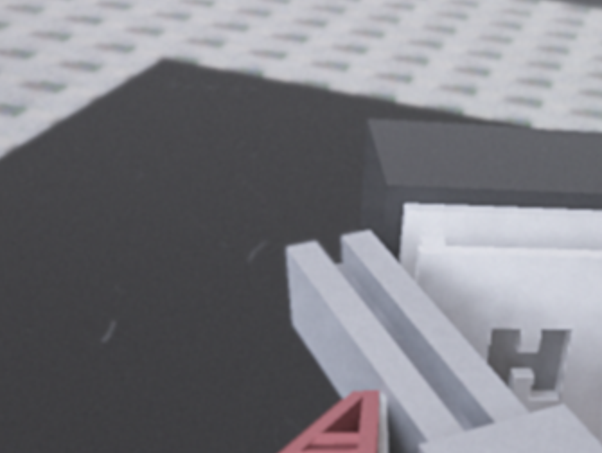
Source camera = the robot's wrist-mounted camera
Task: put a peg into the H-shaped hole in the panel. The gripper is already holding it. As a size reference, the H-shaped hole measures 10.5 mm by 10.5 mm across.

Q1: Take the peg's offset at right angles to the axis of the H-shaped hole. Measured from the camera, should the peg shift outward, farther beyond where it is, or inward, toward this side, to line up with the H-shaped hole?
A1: Outward

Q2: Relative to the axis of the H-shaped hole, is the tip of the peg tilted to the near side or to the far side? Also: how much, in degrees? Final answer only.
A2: 6 degrees to the near side

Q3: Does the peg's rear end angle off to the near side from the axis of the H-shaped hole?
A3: no

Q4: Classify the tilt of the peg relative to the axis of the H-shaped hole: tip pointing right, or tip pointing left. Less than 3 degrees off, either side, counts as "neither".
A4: left

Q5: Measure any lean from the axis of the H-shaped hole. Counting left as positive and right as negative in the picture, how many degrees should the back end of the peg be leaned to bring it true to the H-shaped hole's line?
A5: 15°

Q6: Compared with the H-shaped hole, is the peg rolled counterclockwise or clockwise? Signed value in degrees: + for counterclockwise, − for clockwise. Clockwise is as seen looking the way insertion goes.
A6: 6

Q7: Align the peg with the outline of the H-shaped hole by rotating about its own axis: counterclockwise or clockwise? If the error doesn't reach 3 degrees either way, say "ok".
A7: clockwise

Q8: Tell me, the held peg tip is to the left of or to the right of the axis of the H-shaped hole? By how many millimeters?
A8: 19.8 mm left

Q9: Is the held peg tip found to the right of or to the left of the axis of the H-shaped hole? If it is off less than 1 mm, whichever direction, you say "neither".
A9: left

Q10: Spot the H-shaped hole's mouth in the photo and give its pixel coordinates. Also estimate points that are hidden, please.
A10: [526, 365]

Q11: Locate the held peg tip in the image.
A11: [330, 277]

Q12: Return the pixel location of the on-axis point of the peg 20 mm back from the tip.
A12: [398, 366]

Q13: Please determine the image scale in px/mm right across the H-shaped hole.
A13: 7.7

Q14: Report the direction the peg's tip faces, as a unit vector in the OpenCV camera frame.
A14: [-0.44, -0.55, 0.71]

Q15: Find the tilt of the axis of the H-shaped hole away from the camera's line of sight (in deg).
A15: 35

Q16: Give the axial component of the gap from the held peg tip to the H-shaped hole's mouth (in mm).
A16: 1.7

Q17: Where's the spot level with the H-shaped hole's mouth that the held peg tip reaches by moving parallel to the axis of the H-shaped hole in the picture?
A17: [329, 270]
